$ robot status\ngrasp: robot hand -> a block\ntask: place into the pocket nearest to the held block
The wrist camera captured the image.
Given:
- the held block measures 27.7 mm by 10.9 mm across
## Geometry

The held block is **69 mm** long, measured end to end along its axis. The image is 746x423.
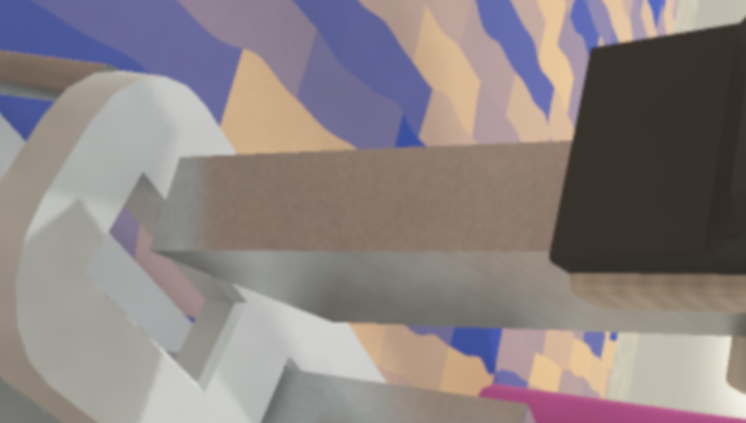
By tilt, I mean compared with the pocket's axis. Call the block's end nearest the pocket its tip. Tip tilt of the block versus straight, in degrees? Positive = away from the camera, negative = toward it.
+19°
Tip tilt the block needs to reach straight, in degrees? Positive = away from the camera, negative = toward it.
-19°
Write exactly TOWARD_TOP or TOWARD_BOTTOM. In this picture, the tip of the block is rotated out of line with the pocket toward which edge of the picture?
TOWARD_BOTTOM
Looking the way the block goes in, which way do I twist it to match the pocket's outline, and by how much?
Clockwise, 14°
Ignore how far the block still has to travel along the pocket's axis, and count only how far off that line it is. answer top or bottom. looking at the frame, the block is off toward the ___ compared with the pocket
top
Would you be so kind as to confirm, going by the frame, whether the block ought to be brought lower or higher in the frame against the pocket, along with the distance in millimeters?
Lower, 6.7 mm
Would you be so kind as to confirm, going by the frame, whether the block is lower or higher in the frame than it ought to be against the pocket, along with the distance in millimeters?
Higher, 6.7 mm
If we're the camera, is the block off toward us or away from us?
toward us
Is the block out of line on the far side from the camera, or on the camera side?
On the camera side, 4.3 mm.
